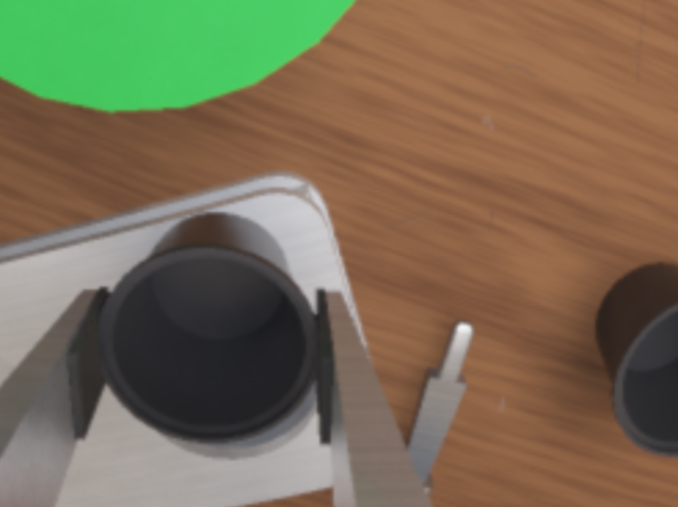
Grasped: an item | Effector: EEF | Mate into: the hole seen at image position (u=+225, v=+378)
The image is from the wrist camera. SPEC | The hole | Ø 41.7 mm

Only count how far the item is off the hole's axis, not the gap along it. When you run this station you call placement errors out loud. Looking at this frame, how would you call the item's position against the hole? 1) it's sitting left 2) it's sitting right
1
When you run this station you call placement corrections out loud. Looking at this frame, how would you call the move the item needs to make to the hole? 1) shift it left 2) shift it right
2
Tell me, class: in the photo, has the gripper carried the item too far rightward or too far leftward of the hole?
It has carried it too far leftward.
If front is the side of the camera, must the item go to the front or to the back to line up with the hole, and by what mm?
To the back, 22.9 mm.
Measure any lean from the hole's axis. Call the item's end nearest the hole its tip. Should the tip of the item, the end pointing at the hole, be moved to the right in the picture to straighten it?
Yes
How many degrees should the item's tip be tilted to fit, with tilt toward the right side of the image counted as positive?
2°
